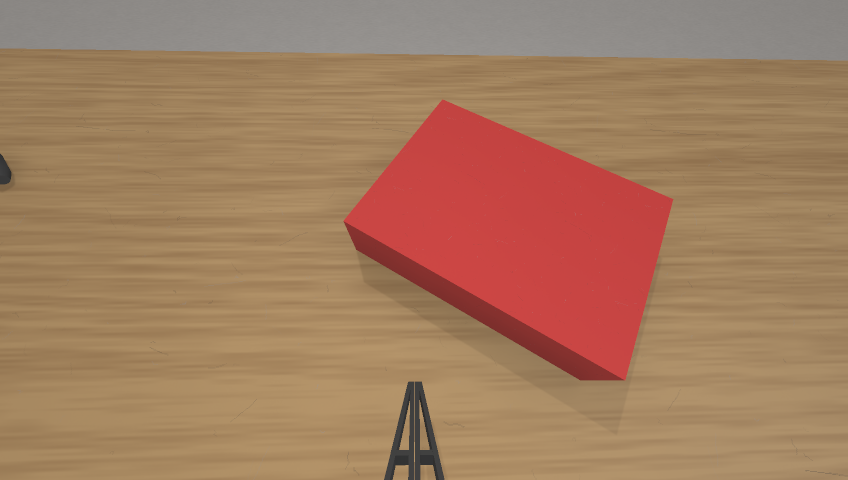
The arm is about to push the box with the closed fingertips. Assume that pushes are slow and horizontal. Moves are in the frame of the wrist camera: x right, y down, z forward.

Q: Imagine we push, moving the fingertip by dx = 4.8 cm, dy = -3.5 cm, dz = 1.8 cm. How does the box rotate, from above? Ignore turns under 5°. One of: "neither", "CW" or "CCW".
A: CCW

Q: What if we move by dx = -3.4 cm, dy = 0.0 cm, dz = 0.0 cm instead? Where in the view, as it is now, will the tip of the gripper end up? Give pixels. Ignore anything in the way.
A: (328, 385)

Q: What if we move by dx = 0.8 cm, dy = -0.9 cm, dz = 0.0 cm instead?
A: (435, 363)
